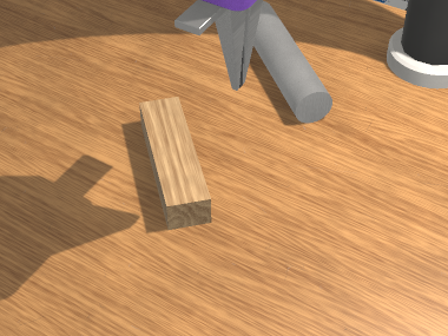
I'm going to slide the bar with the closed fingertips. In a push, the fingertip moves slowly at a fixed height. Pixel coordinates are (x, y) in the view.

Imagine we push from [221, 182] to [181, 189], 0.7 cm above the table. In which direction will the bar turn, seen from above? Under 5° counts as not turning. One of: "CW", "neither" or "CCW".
CW
